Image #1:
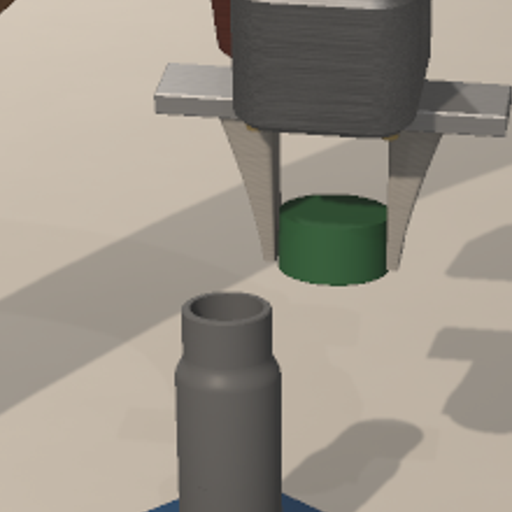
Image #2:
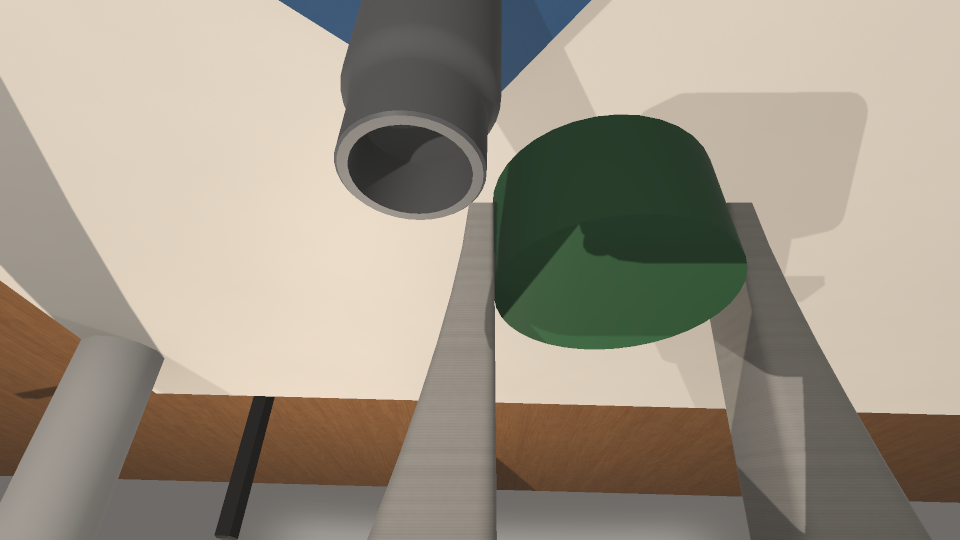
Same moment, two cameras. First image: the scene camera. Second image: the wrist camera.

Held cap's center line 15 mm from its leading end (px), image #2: [614, 288]
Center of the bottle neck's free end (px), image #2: [410, 173]
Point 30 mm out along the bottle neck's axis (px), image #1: [224, 201]
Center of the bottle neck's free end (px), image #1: [226, 307]
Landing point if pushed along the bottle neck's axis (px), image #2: [592, 147]
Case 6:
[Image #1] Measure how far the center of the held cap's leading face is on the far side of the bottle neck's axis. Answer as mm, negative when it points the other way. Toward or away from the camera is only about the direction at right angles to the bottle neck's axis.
1.6
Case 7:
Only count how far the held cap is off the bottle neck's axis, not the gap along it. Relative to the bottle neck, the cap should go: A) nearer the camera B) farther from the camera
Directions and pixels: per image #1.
A
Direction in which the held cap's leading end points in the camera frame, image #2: [0.00, -0.81, 0.59]
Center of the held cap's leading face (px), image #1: [333, 267]
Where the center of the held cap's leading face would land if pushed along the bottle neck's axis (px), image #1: [333, 304]
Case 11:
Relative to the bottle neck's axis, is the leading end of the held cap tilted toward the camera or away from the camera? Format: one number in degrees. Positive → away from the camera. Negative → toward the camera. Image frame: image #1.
-1.0
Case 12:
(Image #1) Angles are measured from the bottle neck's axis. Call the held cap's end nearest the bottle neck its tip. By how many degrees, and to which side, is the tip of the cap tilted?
1.6° to the left
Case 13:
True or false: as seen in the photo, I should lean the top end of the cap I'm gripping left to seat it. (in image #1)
True
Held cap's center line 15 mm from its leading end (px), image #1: [335, 214]
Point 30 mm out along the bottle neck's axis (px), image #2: [387, 337]
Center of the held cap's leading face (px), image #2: [599, 200]
